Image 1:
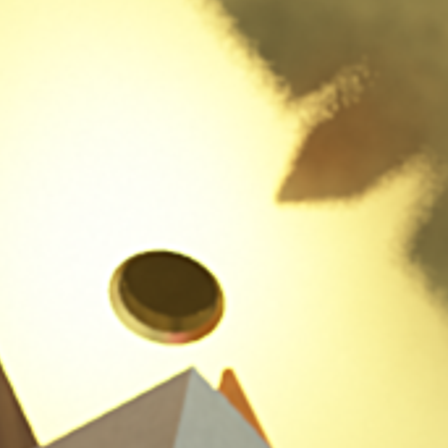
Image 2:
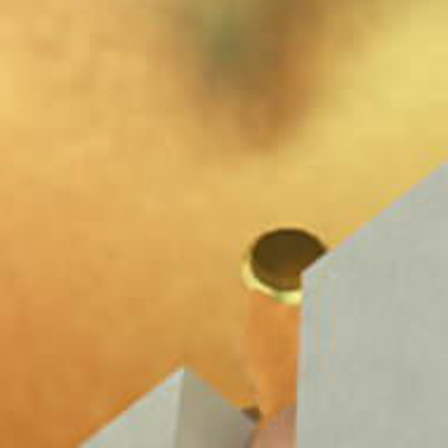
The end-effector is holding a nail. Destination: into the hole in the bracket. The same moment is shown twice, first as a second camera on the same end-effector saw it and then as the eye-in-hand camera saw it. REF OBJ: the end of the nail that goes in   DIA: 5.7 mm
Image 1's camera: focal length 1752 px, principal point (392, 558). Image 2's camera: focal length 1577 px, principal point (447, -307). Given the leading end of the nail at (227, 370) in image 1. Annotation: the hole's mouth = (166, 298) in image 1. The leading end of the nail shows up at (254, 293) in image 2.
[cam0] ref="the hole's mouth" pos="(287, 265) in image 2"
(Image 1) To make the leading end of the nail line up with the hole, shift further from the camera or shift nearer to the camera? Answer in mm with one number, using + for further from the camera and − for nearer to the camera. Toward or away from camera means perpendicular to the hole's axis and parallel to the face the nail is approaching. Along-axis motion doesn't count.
2.7
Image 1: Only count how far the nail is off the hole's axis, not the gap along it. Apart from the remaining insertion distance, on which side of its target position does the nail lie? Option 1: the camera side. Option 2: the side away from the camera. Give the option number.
1
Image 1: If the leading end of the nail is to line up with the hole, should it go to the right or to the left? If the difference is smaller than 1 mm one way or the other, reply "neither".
left
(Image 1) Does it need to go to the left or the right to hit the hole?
left
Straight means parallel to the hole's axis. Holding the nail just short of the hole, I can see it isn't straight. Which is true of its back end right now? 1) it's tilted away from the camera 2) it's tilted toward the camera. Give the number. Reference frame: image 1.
1
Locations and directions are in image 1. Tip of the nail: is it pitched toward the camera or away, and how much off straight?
Toward, 13°
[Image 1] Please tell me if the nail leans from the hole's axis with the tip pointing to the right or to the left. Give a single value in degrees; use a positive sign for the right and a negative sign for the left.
-15
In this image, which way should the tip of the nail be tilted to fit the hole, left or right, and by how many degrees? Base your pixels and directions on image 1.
Right, 15 degrees
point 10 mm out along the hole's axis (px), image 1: (142, 393)
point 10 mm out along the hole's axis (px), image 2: (283, 351)
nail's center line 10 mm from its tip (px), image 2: (282, 355)
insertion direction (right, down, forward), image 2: [-0.06, -0.33, 0.94]
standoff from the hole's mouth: 9.2 mm
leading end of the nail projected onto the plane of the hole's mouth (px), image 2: (260, 217)
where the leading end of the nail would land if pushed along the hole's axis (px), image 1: (245, 283)
